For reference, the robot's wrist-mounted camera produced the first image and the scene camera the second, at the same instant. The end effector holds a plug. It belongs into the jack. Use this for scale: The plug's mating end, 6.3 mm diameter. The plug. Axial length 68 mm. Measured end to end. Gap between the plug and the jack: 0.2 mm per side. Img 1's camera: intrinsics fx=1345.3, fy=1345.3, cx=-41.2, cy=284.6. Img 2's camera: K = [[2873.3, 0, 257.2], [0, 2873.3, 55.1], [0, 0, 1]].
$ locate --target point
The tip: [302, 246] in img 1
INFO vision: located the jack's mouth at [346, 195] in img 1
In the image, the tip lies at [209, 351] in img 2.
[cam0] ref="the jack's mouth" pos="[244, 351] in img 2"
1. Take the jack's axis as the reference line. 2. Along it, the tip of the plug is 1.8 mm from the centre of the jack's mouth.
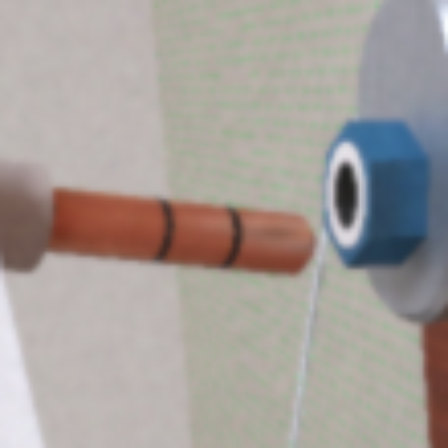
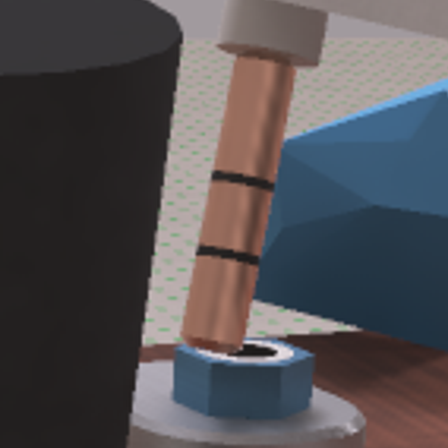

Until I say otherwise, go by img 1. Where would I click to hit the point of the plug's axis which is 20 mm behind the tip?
[126, 227]
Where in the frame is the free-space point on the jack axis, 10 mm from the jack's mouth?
[243, 198]
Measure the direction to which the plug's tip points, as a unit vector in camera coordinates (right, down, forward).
[0.94, 0.08, 0.33]
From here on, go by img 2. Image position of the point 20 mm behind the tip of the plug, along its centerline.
[248, 153]
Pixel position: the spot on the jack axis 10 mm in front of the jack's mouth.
[250, 254]
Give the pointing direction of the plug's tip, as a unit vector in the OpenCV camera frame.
[-0.19, 0.97, -0.15]
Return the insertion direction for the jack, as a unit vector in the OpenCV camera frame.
[-0.06, 0.99, 0.12]
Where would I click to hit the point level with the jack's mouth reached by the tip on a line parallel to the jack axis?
[208, 368]
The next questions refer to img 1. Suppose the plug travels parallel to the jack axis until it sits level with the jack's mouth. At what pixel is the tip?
[319, 245]
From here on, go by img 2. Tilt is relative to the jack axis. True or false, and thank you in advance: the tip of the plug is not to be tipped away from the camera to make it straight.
False
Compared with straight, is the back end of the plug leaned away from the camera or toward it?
Away from the camera
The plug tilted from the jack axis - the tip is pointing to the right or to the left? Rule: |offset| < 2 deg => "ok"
Left
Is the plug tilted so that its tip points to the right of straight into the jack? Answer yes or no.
no
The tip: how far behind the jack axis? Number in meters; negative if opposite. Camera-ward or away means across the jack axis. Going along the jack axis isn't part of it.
-0.009
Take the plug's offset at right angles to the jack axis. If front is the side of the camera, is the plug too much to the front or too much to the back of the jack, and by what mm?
Too much to the front, 9 mm.
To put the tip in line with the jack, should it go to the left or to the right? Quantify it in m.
Right, 0.004 m
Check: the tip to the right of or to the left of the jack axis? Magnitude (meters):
Left, 0.004 m
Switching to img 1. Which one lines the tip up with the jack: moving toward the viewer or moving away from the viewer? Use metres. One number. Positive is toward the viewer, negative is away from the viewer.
0.008
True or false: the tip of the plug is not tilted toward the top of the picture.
True
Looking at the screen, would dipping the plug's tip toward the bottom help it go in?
No
